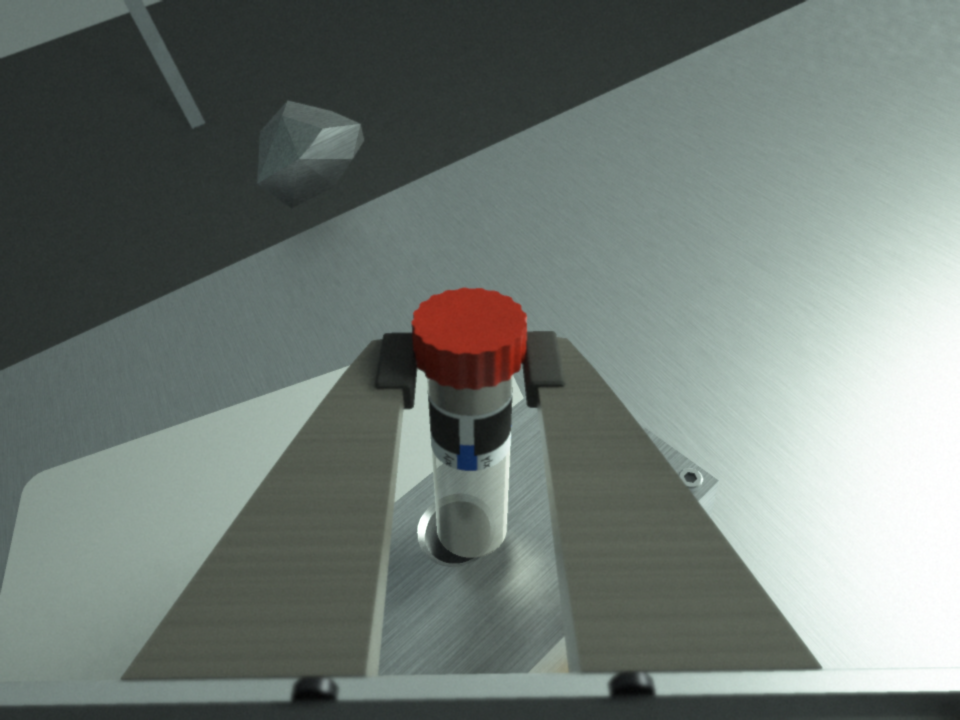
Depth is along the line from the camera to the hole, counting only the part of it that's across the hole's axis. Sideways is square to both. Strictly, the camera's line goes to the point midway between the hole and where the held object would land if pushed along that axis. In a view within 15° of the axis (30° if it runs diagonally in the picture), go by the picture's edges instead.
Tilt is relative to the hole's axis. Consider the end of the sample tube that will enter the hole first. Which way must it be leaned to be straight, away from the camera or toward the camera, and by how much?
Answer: Away from the camera, 6°
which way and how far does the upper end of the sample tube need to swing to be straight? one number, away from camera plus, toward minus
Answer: -6°
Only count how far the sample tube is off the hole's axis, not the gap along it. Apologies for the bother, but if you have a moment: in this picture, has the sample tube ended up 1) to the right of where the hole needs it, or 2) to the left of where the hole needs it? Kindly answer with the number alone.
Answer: 1
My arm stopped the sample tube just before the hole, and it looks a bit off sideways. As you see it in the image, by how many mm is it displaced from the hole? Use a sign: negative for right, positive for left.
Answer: -3.8 mm
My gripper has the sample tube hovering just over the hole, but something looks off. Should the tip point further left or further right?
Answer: Further right.
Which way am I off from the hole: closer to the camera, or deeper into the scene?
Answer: Closer to the camera.
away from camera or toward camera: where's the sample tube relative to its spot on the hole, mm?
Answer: toward camera, 7.2 mm
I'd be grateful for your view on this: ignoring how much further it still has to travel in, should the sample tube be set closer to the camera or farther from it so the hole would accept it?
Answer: farther
